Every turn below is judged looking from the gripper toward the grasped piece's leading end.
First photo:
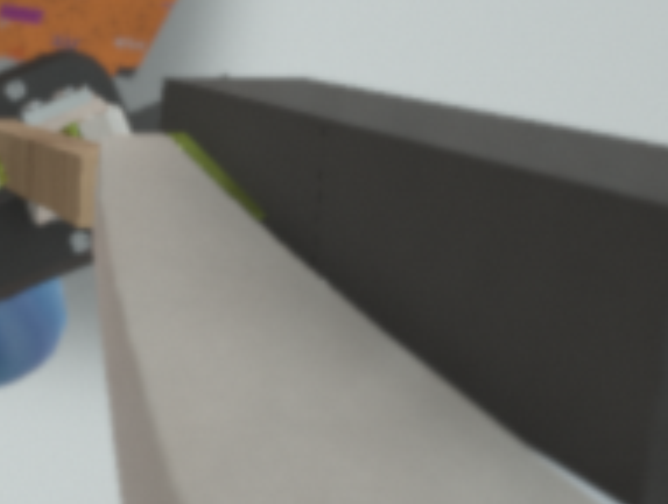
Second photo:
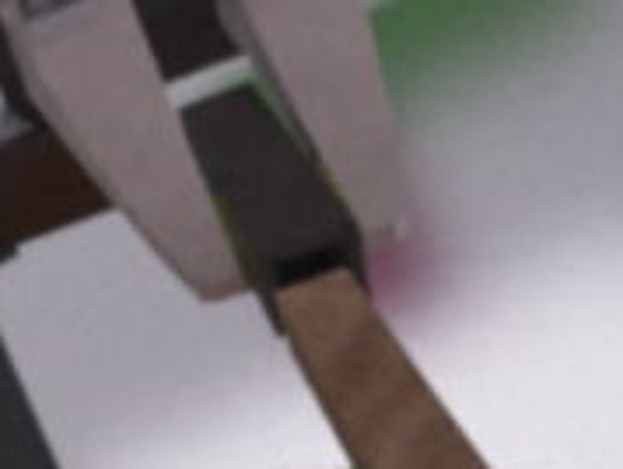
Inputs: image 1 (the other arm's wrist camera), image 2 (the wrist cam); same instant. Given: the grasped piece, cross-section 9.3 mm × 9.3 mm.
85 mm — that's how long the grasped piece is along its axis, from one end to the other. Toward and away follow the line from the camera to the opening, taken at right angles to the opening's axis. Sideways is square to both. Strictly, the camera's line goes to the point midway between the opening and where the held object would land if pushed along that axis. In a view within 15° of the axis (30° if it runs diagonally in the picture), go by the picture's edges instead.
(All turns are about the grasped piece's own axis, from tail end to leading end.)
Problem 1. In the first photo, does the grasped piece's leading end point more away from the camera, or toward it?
toward

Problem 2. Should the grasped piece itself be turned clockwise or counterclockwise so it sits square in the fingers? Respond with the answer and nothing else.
clockwise
